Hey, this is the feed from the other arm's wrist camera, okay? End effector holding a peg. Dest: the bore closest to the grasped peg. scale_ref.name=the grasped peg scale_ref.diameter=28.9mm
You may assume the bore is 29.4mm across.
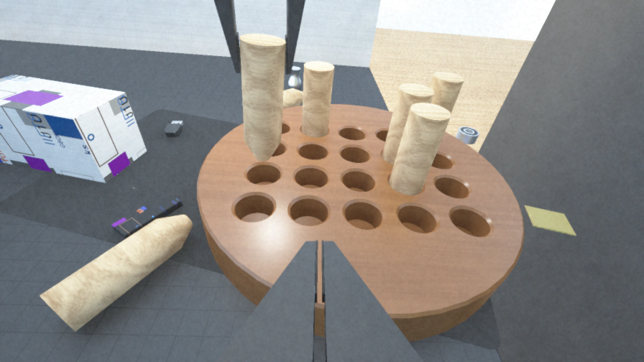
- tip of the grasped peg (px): [262, 157]
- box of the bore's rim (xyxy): [246, 162, 280, 183]
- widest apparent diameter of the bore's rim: 34 px
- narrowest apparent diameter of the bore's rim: 20 px
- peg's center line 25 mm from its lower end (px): [263, 130]
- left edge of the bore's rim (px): [246, 173]
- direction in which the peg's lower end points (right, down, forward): [-0.13, 0.77, 0.62]
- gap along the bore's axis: 16.3 mm
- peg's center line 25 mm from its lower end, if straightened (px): [261, 130]
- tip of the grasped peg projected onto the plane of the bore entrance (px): [263, 172]
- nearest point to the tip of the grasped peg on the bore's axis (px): [262, 157]
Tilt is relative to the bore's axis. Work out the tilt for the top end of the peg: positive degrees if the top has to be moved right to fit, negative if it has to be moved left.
-3°
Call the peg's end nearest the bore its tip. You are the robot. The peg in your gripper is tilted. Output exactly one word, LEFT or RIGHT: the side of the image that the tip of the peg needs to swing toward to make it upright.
RIGHT
